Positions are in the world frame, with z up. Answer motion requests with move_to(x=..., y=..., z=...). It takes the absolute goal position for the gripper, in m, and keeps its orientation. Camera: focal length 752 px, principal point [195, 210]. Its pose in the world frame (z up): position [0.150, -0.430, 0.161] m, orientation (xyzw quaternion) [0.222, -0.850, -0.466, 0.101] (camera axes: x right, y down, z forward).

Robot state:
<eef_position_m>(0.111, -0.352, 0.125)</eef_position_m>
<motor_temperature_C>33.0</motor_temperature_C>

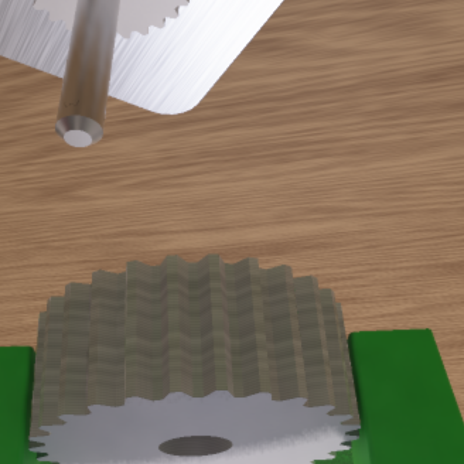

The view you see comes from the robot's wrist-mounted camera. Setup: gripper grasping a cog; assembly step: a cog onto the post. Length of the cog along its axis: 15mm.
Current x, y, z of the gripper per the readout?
(0.111, -0.352, 0.125)
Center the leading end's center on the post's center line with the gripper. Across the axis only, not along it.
move_to(x=0.123, y=-0.331, z=0.125)
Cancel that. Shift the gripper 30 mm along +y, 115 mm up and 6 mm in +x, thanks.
move_to(x=0.117, y=-0.322, z=0.240)
